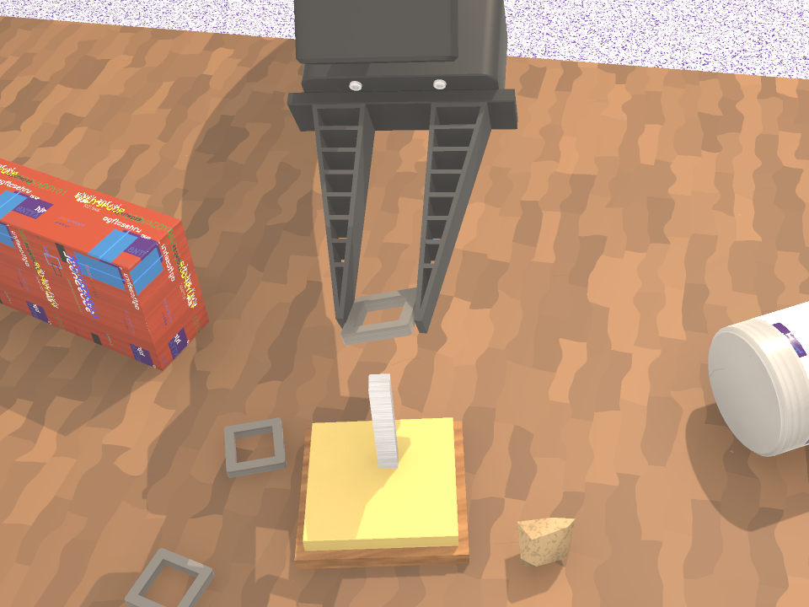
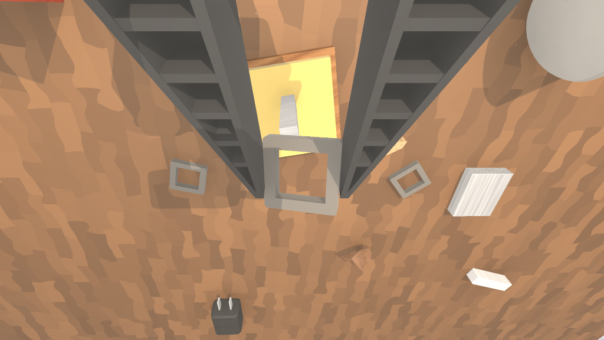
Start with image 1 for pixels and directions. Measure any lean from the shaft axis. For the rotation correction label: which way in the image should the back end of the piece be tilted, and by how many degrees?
Right, 11.8°
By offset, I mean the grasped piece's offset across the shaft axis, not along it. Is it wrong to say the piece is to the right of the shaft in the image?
No
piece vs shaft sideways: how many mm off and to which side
5 mm, right
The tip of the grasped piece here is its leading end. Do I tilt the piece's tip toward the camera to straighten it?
No.
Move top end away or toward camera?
toward
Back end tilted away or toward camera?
away
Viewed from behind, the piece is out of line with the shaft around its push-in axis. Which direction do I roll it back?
Counterclockwise
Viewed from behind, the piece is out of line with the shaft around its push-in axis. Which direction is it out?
Clockwise
